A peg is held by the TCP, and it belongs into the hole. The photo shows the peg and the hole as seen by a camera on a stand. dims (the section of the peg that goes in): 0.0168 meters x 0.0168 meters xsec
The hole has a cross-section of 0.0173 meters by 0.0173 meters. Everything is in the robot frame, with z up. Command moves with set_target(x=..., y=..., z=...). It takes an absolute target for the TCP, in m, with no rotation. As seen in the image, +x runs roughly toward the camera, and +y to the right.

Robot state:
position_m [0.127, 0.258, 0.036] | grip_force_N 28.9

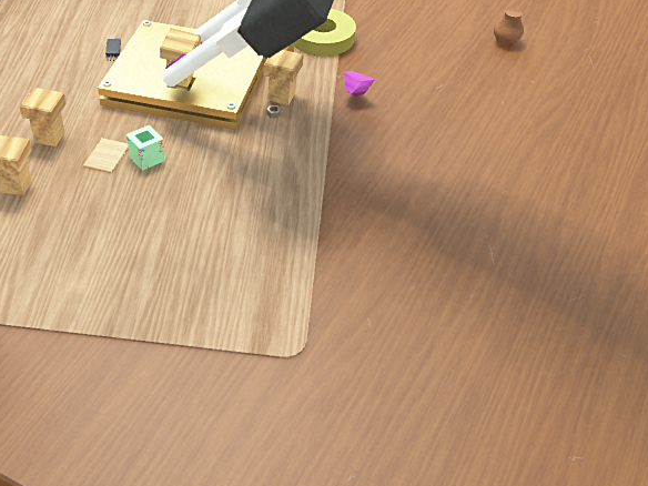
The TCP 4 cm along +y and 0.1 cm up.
set_target(x=0.127, y=0.298, z=0.037)
